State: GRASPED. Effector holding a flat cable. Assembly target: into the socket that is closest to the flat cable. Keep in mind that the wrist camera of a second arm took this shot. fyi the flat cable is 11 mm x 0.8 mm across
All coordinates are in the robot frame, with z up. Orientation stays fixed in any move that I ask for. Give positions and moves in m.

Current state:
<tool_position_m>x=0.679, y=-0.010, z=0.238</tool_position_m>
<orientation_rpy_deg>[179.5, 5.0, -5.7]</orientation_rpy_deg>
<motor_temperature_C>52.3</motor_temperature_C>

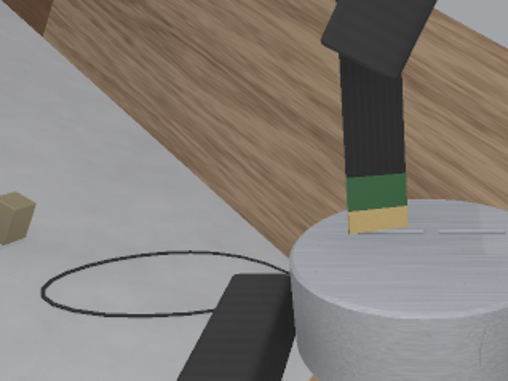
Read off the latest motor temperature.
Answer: 52.3 C

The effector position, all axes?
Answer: x=0.679, y=-0.010, z=0.238

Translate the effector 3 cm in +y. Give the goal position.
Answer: x=0.679, y=0.020, z=0.238
